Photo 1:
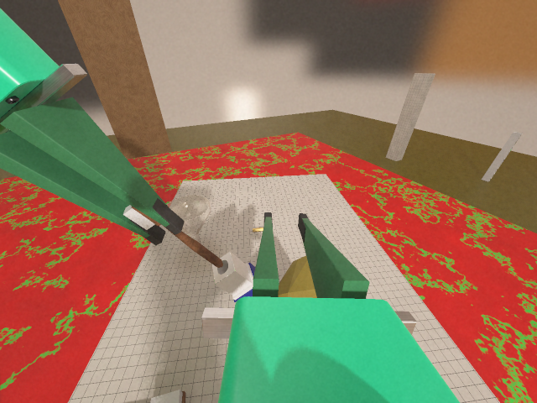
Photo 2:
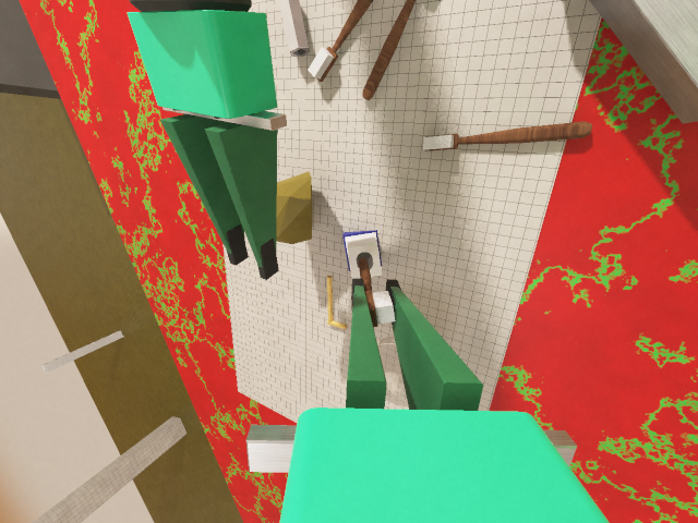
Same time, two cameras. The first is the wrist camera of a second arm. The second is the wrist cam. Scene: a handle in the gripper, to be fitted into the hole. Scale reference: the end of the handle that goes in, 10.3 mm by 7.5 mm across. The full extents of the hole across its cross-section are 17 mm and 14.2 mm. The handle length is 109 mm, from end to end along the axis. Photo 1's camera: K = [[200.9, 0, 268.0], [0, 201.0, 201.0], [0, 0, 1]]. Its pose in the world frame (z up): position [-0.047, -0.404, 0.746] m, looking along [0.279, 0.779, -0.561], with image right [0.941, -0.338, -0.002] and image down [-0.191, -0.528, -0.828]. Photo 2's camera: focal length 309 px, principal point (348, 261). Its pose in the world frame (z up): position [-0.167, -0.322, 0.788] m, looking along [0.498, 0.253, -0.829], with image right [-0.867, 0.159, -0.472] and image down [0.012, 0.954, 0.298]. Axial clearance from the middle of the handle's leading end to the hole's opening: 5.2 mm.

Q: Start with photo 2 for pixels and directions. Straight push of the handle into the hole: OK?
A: Yes. It's lined up and straight, so push it straight in.
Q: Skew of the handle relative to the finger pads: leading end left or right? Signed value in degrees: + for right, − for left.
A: +1
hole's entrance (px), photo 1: (222, 267)
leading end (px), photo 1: (221, 264)
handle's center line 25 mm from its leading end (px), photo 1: (206, 254)
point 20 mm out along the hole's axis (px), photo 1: (211, 258)
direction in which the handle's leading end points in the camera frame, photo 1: [0.45, 0.63, 0.63]
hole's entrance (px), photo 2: (364, 261)
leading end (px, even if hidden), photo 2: (362, 262)
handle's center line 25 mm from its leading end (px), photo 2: (364, 270)
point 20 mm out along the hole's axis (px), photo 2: (366, 268)
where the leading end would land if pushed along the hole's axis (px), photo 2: (362, 260)
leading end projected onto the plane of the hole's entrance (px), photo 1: (224, 267)
